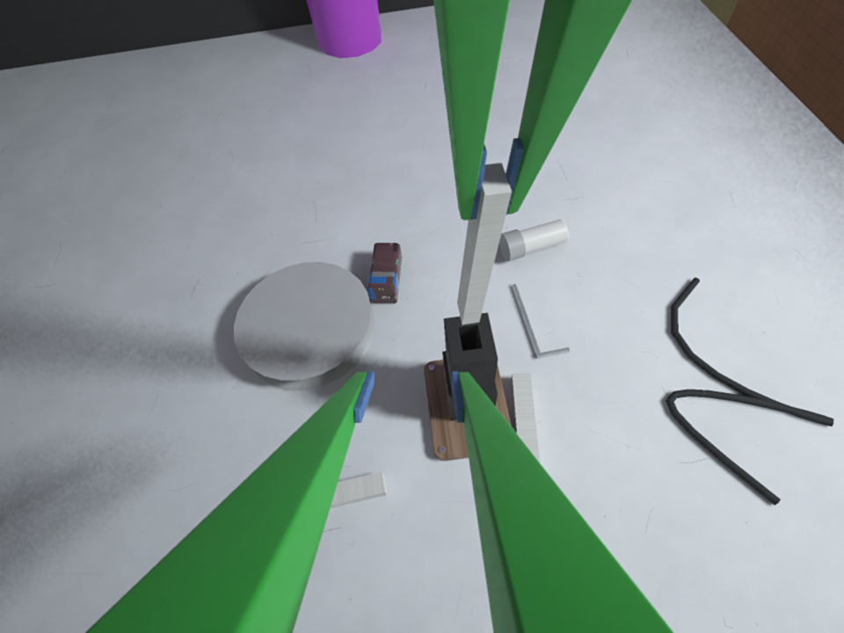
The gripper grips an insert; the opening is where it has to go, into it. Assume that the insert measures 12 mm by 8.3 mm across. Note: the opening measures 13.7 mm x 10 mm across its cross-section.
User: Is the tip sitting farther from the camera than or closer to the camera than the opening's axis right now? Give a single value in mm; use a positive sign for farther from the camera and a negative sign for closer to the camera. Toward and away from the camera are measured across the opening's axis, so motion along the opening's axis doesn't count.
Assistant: 4
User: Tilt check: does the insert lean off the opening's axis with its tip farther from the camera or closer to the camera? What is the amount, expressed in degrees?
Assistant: 5° farther
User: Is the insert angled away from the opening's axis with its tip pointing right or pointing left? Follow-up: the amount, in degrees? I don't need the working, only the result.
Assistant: 4° left
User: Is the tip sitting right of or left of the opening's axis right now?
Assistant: left
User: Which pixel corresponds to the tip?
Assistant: (468, 312)
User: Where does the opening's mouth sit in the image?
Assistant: (470, 337)
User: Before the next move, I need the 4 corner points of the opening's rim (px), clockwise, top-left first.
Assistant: (458, 327), (477, 324), (482, 348), (462, 350)
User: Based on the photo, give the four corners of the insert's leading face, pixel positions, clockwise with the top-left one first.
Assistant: (457, 302), (473, 300), (479, 322), (462, 325)
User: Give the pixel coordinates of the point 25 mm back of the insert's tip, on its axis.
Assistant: (472, 286)
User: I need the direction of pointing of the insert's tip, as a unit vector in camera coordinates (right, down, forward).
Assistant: [-0.01, 0.46, 0.89]
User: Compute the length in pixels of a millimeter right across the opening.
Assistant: 2.0
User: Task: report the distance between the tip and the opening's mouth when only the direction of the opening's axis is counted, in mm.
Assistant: 18
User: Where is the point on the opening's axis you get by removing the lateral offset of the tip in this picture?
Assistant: (470, 319)
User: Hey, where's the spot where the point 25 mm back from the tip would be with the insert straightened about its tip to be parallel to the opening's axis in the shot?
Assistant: (468, 282)
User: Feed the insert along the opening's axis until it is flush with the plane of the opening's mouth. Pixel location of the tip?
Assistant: (467, 331)
